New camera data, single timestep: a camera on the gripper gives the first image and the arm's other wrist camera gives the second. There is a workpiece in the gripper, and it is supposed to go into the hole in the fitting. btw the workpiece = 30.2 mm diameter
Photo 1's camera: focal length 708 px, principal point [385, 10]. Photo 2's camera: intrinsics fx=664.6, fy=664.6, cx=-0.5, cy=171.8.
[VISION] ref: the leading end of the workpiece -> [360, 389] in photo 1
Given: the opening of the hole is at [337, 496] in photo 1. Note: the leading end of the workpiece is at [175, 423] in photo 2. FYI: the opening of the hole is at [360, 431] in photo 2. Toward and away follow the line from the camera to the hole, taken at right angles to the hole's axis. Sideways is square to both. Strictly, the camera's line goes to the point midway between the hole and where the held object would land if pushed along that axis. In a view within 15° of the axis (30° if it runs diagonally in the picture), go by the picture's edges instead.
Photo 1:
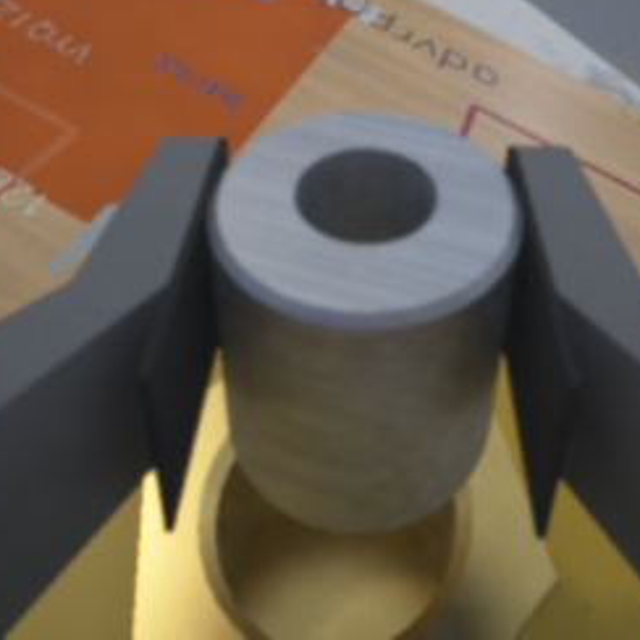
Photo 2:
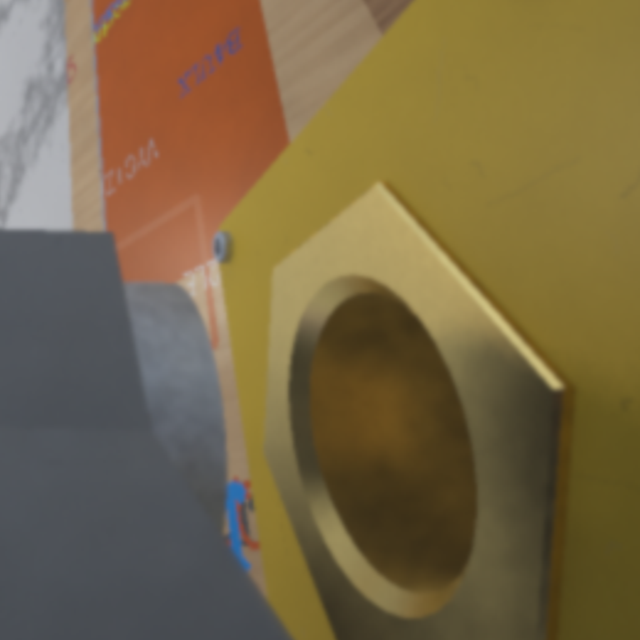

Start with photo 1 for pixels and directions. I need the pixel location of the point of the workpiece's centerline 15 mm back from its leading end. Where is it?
[363, 294]
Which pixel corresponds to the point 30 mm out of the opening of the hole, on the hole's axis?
[338, 334]
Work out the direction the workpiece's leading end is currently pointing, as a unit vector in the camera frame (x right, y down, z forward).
[-0.04, 0.90, 0.44]
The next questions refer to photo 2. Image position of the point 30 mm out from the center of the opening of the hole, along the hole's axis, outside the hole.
[97, 425]
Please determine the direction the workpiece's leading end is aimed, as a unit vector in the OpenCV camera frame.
[1.00, 0.03, 0.03]
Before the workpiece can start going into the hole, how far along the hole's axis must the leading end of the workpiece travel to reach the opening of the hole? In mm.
22 mm
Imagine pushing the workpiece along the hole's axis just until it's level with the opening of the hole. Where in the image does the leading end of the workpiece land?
[373, 427]
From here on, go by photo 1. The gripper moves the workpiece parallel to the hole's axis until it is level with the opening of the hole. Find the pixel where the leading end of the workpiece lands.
[356, 502]
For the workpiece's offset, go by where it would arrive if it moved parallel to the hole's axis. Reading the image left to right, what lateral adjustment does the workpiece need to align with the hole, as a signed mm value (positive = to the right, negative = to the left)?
-3 mm
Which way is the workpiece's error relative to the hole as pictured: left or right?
Right
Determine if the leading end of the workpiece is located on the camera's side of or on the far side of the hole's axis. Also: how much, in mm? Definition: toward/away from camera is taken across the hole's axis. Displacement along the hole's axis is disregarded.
1 mm to the camera's side
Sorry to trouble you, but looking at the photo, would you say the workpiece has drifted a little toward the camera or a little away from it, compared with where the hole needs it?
toward
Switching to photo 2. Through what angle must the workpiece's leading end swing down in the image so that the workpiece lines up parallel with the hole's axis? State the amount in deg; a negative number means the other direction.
0.0
